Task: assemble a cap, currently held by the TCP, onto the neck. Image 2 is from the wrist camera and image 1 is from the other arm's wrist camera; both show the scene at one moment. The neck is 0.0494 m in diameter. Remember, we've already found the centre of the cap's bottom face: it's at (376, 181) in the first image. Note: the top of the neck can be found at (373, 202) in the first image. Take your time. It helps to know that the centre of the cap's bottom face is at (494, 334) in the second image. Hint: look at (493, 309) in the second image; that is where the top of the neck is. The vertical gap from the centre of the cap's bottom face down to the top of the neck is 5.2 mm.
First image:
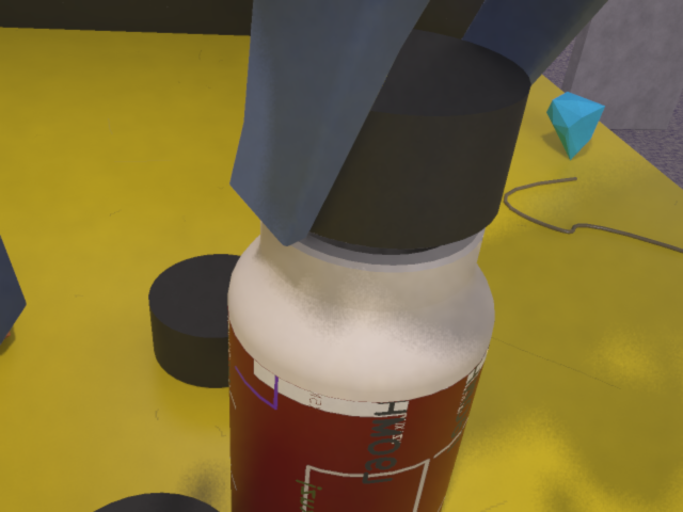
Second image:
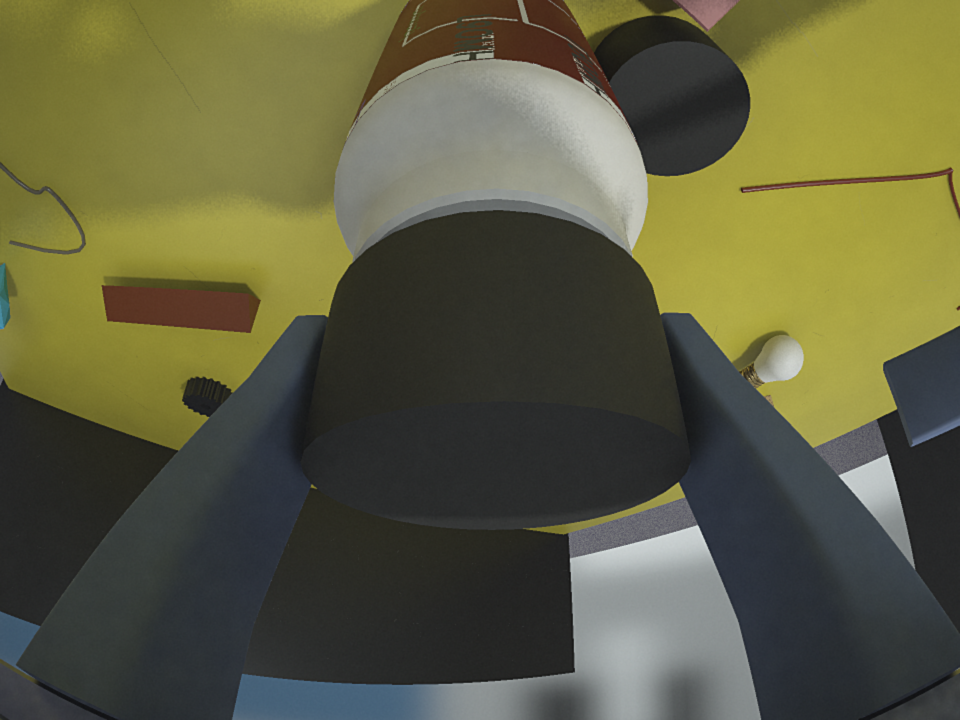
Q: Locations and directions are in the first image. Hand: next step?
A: It's lined up and straight, so push it straight on.
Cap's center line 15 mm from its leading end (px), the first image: (385, 115)
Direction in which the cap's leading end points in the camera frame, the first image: [-0.09, 0.82, 0.56]
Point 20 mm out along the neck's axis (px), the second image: (496, 416)
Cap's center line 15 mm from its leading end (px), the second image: (495, 418)
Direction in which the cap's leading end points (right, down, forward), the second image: [0.00, -0.85, 0.53]
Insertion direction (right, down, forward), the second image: [0.00, -0.84, 0.54]
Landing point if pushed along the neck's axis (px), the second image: (493, 309)
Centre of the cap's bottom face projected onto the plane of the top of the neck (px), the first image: (374, 202)
